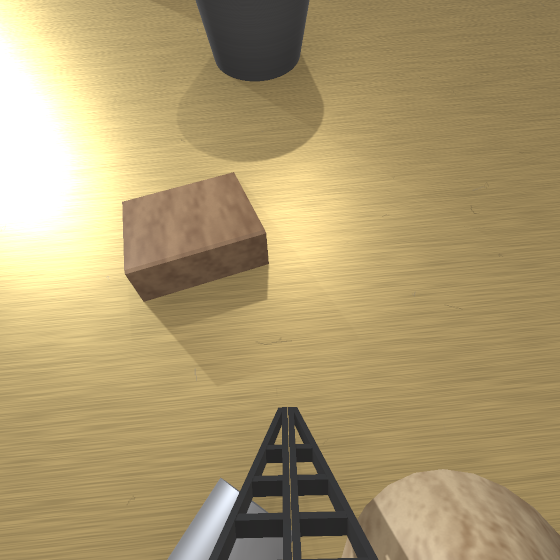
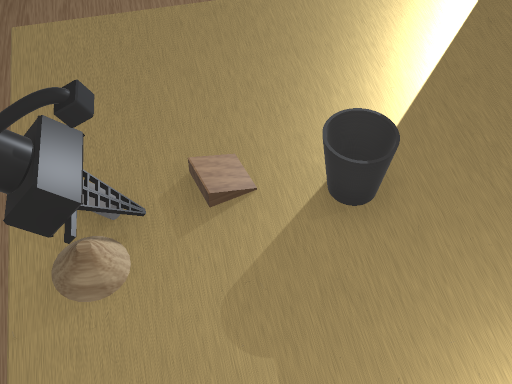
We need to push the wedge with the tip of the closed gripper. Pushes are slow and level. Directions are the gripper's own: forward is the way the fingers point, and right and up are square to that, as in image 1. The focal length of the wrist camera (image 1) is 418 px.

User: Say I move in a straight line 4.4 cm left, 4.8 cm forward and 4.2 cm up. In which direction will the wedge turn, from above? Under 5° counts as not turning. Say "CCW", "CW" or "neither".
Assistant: CW
